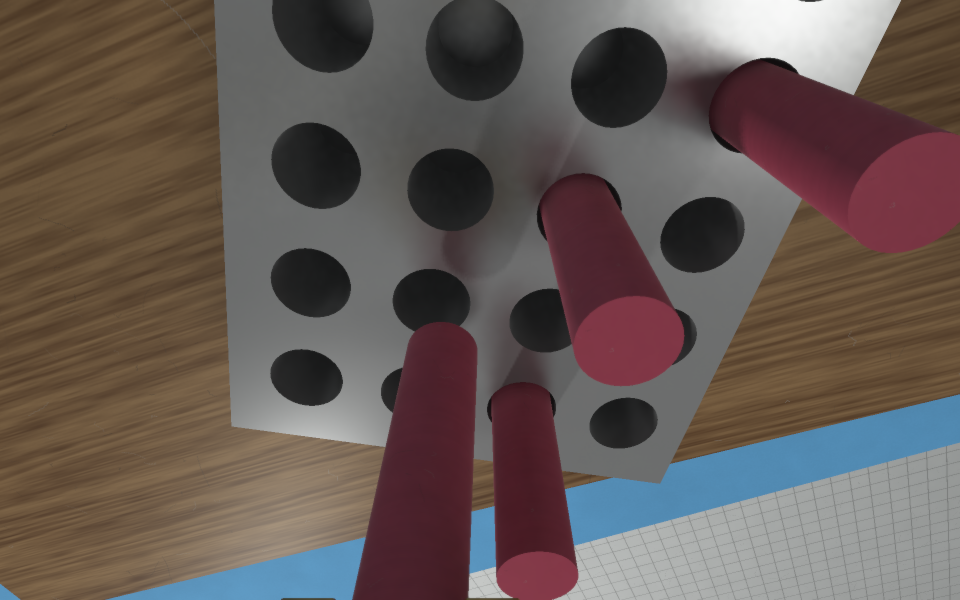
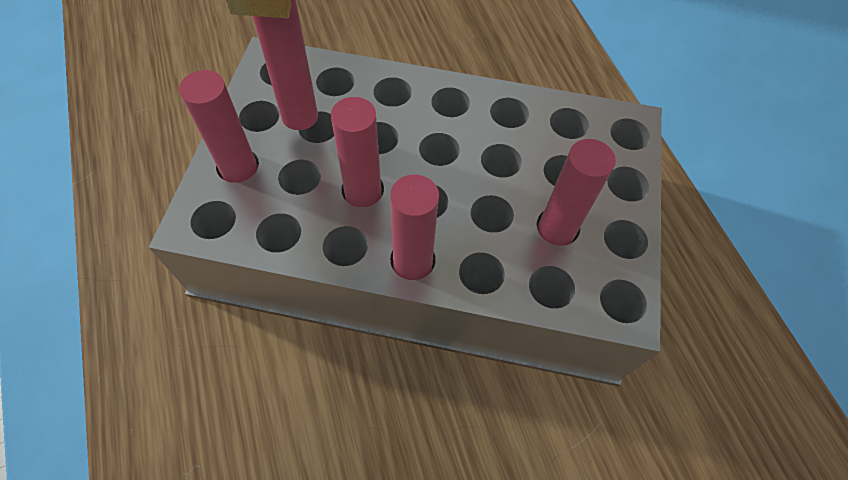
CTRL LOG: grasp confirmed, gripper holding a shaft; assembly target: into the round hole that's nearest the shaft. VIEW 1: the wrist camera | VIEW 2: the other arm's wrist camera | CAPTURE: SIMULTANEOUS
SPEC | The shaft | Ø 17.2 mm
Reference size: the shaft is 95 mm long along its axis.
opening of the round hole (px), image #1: (431, 303)
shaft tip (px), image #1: (442, 351)
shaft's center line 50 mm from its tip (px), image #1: (420, 523)
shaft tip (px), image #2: (299, 116)
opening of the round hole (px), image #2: (318, 126)
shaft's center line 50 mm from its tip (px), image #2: (279, 30)
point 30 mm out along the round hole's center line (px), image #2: (309, 83)
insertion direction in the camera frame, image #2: [-0.03, 0.47, 0.88]
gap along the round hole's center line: 11 mm
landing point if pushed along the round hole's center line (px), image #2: (303, 131)
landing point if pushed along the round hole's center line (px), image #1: (444, 325)
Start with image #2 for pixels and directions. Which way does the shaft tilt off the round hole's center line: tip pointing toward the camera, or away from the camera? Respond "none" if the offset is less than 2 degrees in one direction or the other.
none
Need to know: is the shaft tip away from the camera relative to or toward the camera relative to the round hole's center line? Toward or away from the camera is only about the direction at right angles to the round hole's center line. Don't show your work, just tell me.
toward
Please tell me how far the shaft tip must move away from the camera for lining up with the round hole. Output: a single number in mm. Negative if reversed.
+1
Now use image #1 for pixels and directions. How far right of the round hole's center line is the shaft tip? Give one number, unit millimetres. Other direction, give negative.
+4
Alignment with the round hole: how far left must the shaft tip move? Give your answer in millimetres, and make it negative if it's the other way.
+4
